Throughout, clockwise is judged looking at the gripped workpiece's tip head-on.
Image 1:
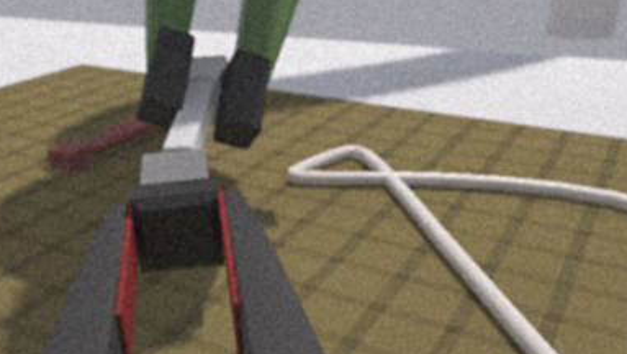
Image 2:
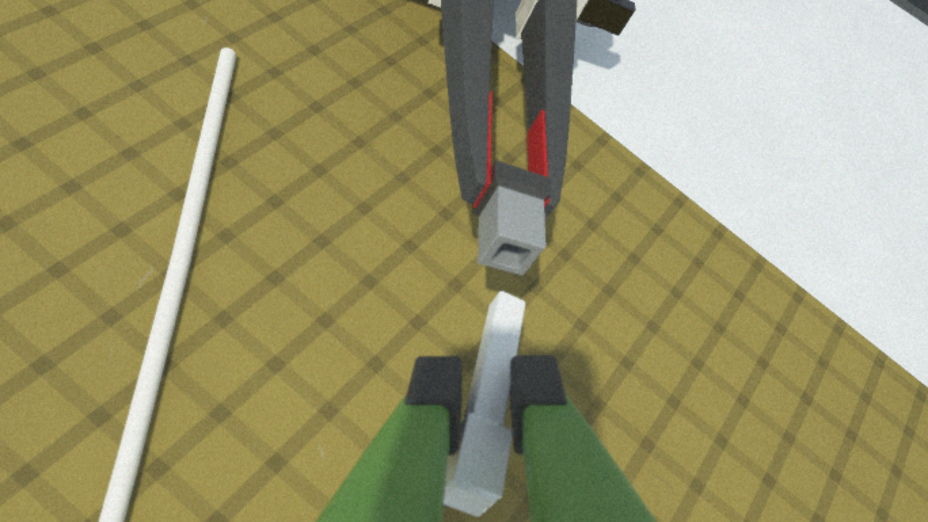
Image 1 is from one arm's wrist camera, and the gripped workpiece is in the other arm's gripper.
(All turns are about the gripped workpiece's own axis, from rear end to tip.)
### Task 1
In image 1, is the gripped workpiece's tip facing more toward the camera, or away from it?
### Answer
toward
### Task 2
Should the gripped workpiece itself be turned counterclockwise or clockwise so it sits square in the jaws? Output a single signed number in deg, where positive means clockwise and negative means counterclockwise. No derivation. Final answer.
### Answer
25.1
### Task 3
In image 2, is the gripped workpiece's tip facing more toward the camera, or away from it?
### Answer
away
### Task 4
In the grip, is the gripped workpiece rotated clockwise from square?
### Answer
no
